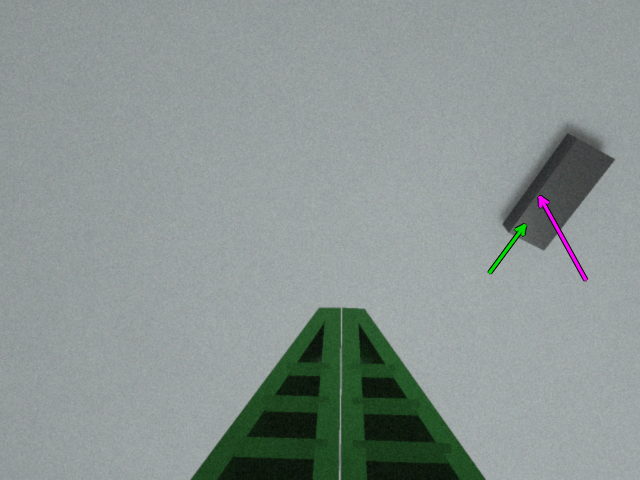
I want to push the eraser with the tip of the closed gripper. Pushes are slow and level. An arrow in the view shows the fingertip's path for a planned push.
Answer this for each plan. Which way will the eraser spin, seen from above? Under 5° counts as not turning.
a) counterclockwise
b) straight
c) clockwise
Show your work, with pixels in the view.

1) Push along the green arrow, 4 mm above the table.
Center of mass: (555, 193)
Path: (490, 272) to (524, 225)
Looking along the push, its line passes 2 mm left of the center of mass.
That leaves almost no lever to turn it.
Answer: b
